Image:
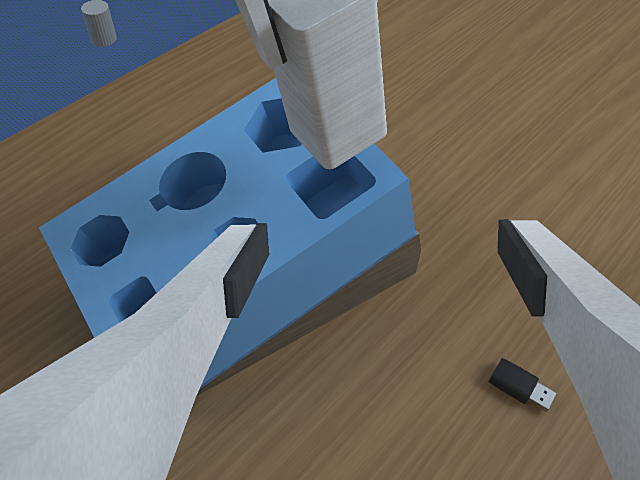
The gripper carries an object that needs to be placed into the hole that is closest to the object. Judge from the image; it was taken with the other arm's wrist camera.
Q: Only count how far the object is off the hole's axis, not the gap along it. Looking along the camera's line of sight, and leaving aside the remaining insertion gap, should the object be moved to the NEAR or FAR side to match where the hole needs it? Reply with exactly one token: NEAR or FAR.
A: NEAR
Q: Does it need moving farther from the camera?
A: No.
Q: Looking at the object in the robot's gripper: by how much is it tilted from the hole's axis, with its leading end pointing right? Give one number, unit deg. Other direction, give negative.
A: -3
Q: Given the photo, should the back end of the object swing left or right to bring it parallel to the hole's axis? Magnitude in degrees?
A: 3 deg left
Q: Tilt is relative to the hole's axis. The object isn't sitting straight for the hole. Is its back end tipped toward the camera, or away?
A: Away
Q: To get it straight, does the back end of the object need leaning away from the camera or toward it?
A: Toward the camera
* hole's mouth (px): [330, 179]
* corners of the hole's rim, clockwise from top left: [282, 176], [339, 139], [379, 182], [320, 222]
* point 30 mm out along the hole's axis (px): [319, 144]
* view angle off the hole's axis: 36 deg
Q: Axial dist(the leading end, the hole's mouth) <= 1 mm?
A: no
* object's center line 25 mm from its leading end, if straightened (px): [328, 96]
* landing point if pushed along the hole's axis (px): [347, 167]
